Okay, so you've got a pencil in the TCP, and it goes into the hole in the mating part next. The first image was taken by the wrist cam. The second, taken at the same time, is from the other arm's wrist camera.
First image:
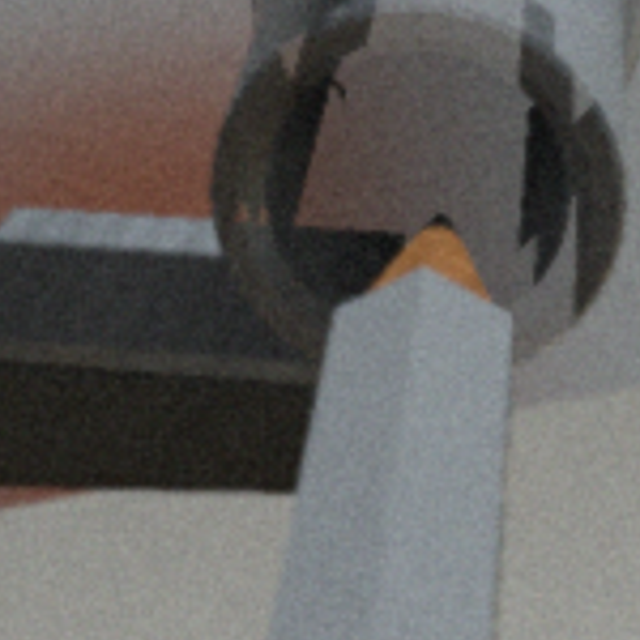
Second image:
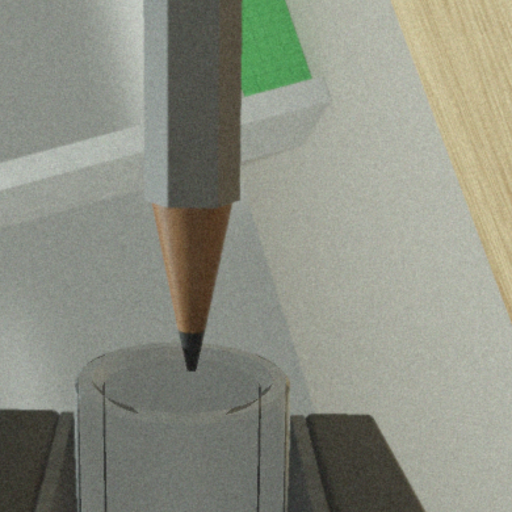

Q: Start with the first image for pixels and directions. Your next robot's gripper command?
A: It's lined up and straight, so slide it straight in.
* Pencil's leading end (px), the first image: (441, 222)
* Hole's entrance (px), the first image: (414, 202)
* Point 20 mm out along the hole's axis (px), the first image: (390, 347)
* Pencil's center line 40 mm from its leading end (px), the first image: (396, 559)
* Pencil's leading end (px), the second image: (191, 370)
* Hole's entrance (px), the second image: (181, 376)
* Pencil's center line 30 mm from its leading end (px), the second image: (192, 91)
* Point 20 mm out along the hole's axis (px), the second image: (181, 191)
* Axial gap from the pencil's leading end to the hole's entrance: 0.2 mm
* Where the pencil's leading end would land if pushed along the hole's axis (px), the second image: (191, 371)
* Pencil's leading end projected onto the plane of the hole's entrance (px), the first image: (441, 221)

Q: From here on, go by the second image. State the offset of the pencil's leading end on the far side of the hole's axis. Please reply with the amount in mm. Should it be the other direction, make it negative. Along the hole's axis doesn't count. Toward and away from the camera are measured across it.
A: 1.5

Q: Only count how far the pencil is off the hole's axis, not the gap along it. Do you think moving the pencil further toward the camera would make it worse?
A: No
